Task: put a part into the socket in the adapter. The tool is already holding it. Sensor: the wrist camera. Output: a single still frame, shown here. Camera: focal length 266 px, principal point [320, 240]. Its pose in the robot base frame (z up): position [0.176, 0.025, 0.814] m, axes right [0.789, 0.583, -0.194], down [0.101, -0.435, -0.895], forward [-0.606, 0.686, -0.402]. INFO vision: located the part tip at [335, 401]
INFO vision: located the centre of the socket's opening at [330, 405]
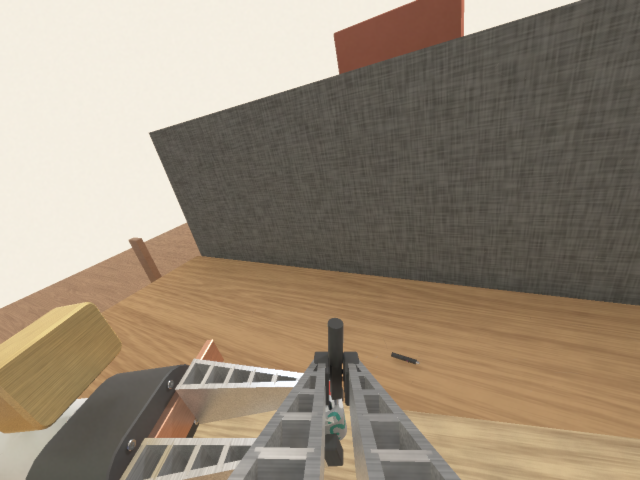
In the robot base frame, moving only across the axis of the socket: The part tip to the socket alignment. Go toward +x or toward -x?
-x
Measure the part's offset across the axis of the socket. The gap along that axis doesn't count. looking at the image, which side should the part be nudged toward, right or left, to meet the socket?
left
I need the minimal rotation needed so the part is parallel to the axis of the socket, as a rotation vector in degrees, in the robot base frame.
[9, -3, 0]
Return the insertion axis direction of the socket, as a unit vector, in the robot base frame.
[-0.02, -0.03, -1.00]
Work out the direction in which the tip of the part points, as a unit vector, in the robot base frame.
[-0.07, -0.19, -0.98]
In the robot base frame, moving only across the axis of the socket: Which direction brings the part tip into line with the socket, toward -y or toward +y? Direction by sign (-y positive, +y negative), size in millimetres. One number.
2.9
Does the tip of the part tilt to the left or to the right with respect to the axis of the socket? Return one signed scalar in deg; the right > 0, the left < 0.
-8.6
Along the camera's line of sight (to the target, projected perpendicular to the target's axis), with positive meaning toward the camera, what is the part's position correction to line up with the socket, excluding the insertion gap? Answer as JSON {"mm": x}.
{"mm": 0.9}
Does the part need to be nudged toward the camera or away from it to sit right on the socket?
Toward it
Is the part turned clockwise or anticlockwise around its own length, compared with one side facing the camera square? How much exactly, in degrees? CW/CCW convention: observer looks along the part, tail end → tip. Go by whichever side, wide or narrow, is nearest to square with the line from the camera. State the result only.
Anticlockwise, 9.6 degrees
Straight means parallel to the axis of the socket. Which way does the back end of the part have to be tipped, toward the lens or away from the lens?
Toward the lens
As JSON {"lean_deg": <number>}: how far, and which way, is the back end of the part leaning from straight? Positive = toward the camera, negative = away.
{"lean_deg": -4.6}
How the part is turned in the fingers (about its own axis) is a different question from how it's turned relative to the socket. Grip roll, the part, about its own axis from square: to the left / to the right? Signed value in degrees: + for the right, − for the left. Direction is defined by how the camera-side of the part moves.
8.5
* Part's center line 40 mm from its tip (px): [335, 333]
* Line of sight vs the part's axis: 41.2 degrees
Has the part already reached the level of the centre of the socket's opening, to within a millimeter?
Yes
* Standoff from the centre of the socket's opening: 0.6 mm
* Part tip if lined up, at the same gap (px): [329, 404]
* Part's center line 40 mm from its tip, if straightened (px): [323, 340]
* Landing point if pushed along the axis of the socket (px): [336, 402]
